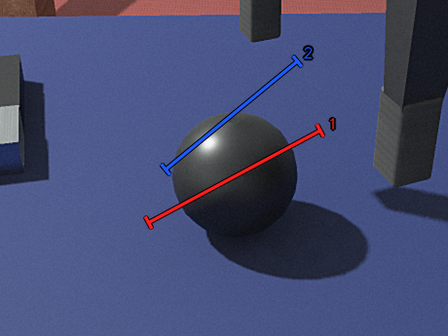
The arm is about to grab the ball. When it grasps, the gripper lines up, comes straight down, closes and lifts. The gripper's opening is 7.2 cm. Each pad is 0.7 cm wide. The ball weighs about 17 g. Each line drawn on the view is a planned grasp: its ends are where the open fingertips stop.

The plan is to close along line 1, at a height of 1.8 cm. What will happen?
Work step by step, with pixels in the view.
Open fingertips: (148, 222) and (320, 130)
Way in: clear.
The fingers overlap it by 2.0 cm from their tips.
Width at the pads: 3.7 cm
Once gripped, the pads press on it head-on.
Weight: about 17 g
Center of mass: (234, 174), 0.0 cm horizontally from the middle of where it's gripped
The pads can hold that.
Answer: It's held firmly, and lifts cleanly.
